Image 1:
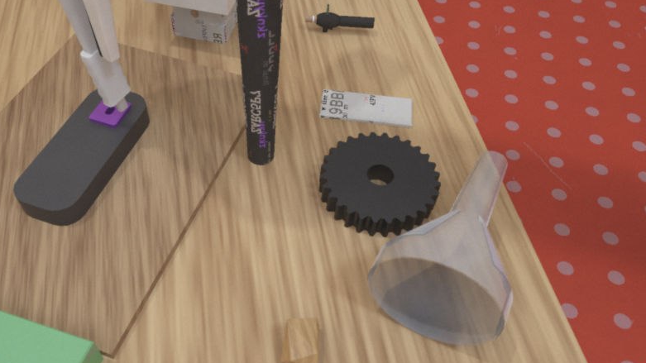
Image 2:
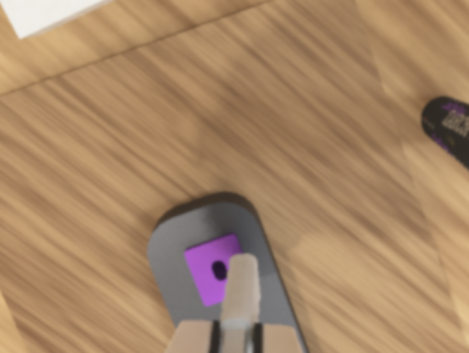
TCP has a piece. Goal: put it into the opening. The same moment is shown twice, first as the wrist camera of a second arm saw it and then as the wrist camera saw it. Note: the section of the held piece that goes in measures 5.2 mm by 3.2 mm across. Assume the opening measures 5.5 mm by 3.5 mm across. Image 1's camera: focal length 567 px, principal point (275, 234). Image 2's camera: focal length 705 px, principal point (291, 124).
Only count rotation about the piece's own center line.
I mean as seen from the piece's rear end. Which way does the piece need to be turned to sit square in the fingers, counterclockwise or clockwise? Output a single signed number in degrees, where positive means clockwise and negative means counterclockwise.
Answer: 8.9
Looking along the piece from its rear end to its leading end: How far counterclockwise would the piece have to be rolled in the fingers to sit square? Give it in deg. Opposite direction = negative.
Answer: -8.9
